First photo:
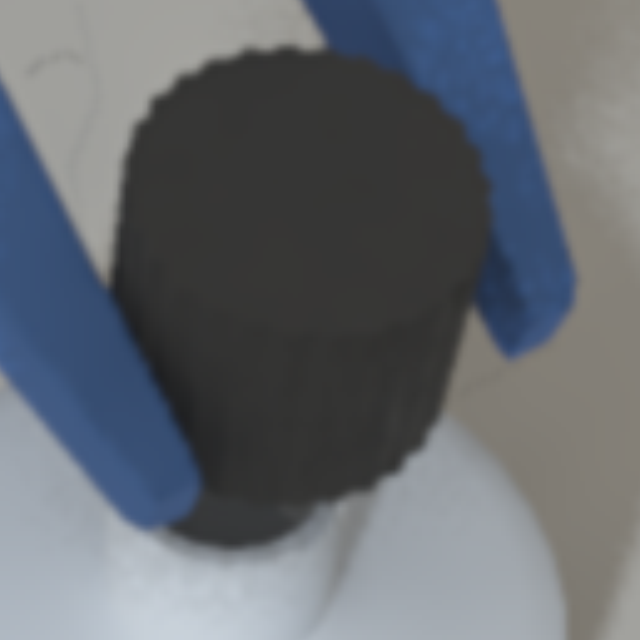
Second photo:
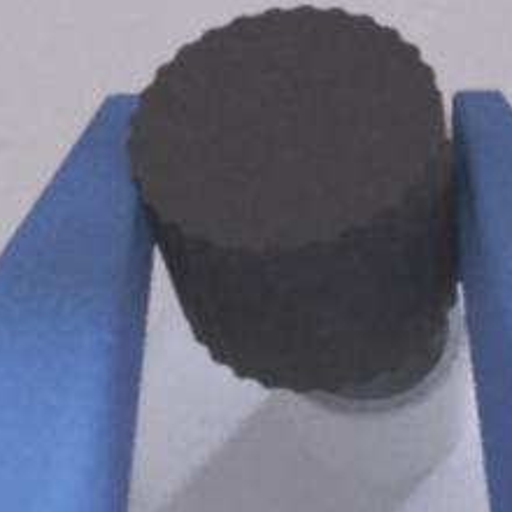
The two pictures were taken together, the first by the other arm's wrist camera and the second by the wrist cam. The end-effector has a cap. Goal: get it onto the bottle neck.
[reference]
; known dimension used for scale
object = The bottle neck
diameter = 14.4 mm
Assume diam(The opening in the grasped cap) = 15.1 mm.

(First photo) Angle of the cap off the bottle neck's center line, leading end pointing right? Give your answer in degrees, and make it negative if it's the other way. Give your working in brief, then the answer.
Leading end at (275, 363)
10 mm back along its center line: (296, 256)
If it were straight, that would be at (286, 251)
The difference has a component of 9.8 px right
At about 18.14 px/mm, that's 9.8 / 18.14 = 0.5 mm
Its rear end leans asin(0.5 / 10) = 3° that way, so its leading end points left
Final answer: -3
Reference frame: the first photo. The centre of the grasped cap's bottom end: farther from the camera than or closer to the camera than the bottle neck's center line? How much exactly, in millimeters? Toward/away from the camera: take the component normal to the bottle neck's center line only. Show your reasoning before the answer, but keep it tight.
The first photo: leading end at (275, 363), bottle neck at (229, 469)
The second photo: leading end at (320, 269), bottle neck at (368, 329)
Let g be the gap along the axis, d the offset away from the first photo's camera, and s the offset to the right in the first photo
s ≈ 2.1 mm
In the first photo it looks 6.3 mm out along the axis: 0.6 g + 0.8 d - 0.01 s = 6.3
In the second photo it looks 4.7 mm out along the axis: 0.51 g - 0.66 d + 0.55 s = 4.7
Solving: g = 8.7 mm, d = 1.4 mm
Final answer: farther, 1.4 mm
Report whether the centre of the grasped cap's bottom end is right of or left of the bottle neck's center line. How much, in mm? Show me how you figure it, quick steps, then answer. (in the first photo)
Leading end at (275, 363), bottle neck at (229, 469)
Gap along the axis ≈ 8.7 mm
Pushed straight on, it lands at (266, 453)
Its miss has a component of 35.1 px right
Scale that way ≈ 16.73 px/mm
Offset = 35.1 / 16.73 = 2.1 mm
Final answer: right, 2.1 mm
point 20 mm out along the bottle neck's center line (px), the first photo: (248, 251)
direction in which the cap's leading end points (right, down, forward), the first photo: [-0.15, 0.52, 0.84]
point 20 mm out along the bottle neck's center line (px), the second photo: (338, 171)
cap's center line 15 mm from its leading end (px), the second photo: (285, 131)
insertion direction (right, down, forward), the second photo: [0.14, 0.60, 0.79]
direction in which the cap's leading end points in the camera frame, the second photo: [0.17, 0.64, 0.75]
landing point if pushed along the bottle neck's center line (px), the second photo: (334, 332)
